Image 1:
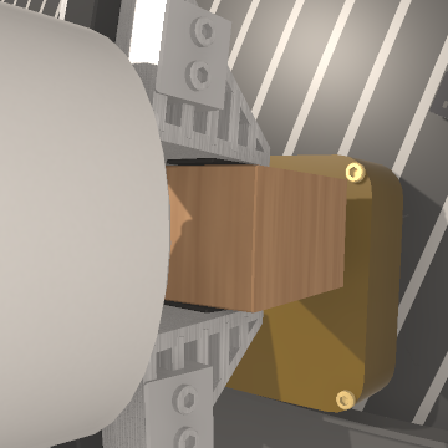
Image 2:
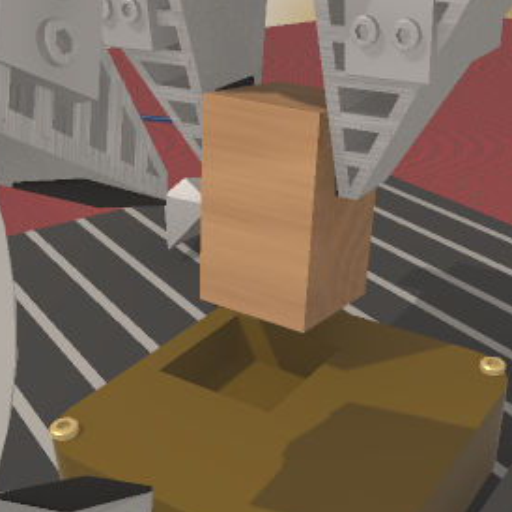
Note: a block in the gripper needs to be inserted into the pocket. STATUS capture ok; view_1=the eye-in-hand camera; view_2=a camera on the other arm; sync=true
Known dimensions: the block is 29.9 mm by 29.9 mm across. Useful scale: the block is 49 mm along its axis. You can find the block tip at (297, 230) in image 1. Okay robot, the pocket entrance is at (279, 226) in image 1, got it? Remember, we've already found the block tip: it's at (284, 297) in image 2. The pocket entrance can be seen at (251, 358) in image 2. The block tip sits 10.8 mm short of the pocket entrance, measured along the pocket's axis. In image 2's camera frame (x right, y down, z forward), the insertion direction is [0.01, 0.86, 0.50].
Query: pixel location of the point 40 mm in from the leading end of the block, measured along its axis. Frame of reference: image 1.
(219, 234)
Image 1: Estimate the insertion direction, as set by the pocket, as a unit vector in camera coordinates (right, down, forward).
[0.44, 0.01, 0.90]
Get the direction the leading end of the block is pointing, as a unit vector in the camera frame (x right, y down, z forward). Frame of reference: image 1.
[0.34, -0.01, 0.94]
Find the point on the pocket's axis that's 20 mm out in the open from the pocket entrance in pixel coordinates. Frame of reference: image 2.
(248, 286)
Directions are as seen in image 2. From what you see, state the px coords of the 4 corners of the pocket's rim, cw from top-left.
(158, 370), (237, 314), (341, 347), (269, 412)
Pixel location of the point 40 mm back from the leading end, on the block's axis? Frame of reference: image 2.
(294, 137)
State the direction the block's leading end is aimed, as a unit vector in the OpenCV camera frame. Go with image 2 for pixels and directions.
[-0.06, 0.90, 0.42]
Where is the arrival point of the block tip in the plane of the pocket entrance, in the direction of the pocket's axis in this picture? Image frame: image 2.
(284, 334)
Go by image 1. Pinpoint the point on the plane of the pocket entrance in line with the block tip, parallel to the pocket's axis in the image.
(316, 230)
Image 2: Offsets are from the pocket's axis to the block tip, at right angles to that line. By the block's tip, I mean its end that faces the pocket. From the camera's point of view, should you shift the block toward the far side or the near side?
The near side
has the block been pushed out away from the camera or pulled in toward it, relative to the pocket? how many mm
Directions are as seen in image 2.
pushed out away from the camera, 11.2 mm
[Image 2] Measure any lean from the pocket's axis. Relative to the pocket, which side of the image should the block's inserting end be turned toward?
Right
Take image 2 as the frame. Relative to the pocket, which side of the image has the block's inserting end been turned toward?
Left
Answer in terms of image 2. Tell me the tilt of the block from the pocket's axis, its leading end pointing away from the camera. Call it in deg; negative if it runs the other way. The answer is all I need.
-4.9
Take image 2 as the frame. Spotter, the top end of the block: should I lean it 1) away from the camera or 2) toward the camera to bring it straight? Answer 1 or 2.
2
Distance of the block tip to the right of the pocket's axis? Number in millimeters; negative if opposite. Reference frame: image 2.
8.5
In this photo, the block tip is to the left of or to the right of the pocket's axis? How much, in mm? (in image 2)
right, 8.5 mm
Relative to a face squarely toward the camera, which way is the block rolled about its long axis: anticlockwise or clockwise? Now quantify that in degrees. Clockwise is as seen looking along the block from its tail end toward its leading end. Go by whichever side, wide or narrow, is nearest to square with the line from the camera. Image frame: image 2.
clockwise, 31.6°
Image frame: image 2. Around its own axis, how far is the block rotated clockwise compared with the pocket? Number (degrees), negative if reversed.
0.0
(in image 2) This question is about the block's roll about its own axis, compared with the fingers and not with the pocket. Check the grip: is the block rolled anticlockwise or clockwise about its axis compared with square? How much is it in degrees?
anticlockwise, 0.1°
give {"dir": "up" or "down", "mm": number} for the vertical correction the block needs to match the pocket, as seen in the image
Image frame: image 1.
{"dir": "up", "mm": 1.2}
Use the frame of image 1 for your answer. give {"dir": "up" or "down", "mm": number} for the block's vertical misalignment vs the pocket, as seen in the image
{"dir": "down", "mm": 1.2}
